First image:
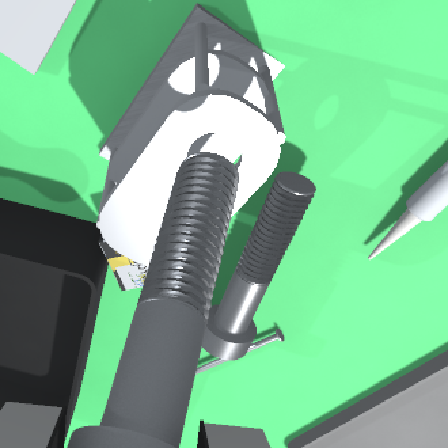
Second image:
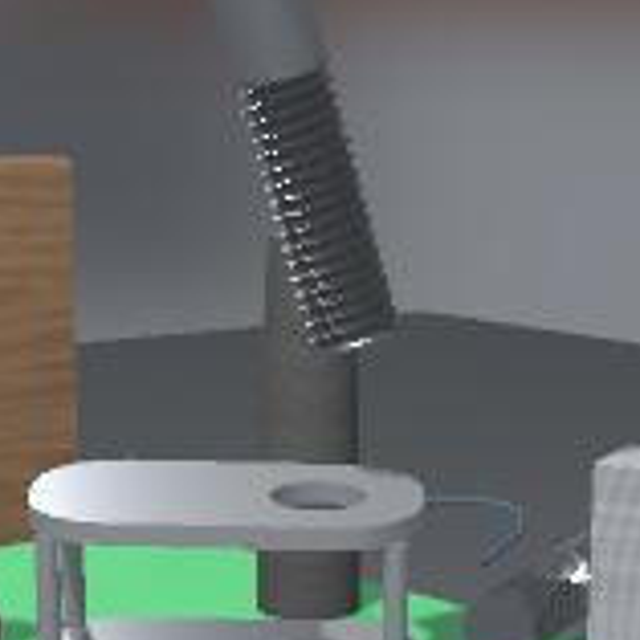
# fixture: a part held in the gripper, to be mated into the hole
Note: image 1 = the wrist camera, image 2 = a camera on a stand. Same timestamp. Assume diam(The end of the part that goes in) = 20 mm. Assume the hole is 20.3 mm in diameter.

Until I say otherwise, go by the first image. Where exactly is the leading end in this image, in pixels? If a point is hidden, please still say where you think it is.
x=208, y=174

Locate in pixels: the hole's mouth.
x=214, y=157

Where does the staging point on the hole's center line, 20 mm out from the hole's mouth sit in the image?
x=216, y=186

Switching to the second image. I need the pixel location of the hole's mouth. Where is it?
x=317, y=495

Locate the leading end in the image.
x=358, y=341

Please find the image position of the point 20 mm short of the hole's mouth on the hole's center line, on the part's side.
x=318, y=403

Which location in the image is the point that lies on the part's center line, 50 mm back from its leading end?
x=291, y=103

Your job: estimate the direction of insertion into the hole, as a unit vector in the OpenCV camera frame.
[-0.04, 0.93, 0.38]

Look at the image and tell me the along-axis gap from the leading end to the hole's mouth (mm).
31 mm

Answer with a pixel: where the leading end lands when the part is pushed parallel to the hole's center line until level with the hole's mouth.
x=357, y=483

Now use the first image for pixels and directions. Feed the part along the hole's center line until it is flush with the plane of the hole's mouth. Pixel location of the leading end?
x=207, y=127

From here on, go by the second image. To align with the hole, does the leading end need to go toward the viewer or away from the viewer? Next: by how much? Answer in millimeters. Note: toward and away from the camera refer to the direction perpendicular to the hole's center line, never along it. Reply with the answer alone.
toward, 9 mm

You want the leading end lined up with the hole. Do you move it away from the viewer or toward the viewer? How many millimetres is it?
toward, 9 mm

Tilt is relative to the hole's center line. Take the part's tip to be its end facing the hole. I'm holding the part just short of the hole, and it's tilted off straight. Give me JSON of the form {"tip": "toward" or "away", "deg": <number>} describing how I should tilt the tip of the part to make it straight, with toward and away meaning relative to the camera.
{"tip": "away", "deg": 3}

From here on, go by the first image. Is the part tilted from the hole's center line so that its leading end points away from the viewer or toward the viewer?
toward
